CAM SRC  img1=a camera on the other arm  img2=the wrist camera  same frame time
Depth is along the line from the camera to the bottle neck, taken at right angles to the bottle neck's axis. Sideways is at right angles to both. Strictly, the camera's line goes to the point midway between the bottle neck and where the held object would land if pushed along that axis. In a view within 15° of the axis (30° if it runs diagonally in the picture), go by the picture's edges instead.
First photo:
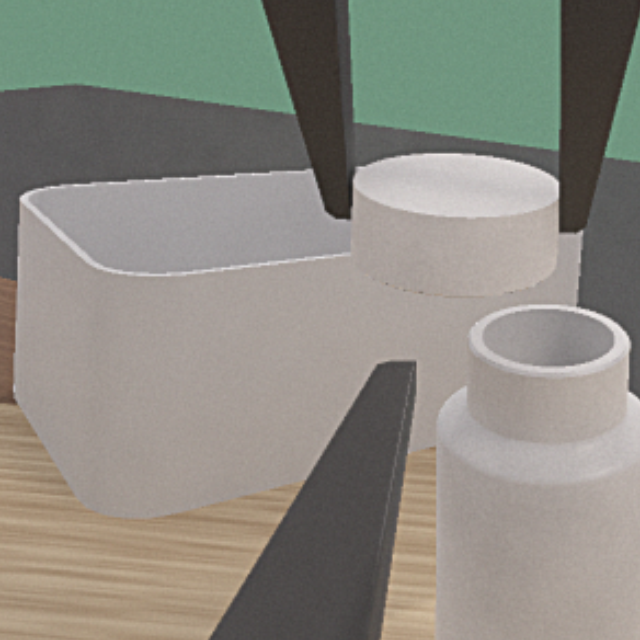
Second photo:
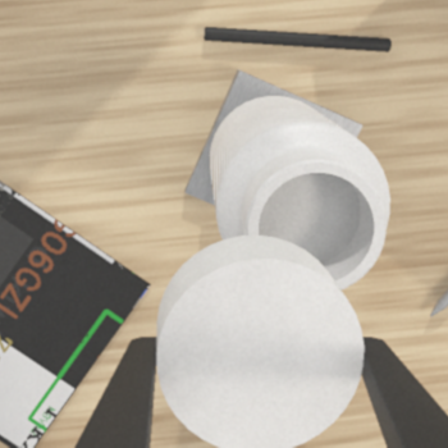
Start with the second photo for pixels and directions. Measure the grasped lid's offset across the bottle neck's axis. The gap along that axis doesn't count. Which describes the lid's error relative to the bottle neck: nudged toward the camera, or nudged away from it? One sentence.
It's nudged away from the camera.

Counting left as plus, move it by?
-21.5 mm

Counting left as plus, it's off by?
21.5 mm

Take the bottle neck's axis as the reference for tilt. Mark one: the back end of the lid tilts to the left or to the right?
right

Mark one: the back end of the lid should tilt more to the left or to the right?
left
